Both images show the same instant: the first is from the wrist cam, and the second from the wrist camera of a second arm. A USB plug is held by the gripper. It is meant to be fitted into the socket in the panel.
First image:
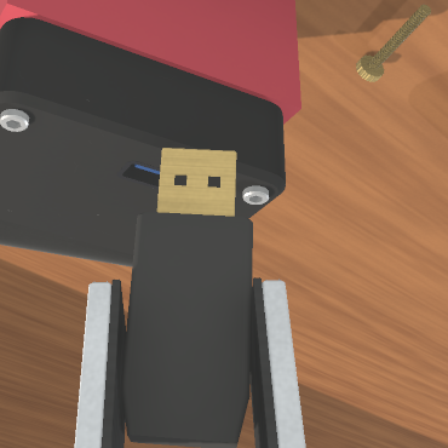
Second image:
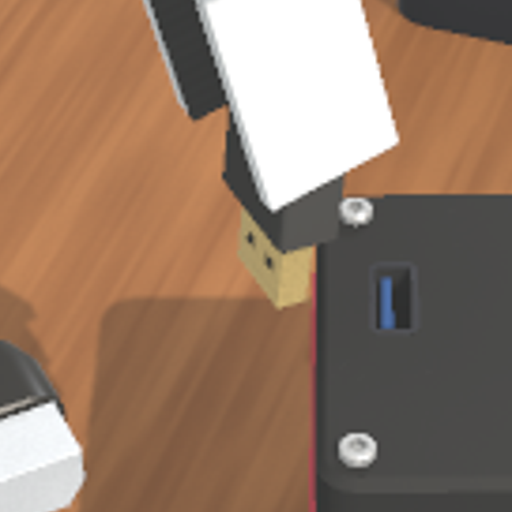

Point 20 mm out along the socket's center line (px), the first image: x=151, y=282
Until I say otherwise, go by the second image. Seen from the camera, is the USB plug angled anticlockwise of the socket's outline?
Yes
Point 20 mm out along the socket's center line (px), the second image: x=394, y=185
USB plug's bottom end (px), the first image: x=199, y=154
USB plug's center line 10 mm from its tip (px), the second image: x=277, y=221
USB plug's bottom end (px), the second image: x=271, y=278
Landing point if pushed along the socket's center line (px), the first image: x=199, y=134
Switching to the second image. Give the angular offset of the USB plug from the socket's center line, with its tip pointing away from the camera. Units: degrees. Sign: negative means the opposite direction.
-2
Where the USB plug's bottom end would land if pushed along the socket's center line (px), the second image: x=272, y=300
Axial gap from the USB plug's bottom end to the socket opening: 0.0041 m
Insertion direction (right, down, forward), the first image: [0.06, -0.80, 0.60]
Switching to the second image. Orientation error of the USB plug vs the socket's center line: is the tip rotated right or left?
Left
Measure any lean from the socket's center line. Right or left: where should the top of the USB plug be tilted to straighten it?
left
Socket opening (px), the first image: x=157, y=178
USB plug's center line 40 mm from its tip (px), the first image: x=184, y=414
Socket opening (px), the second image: x=393, y=297
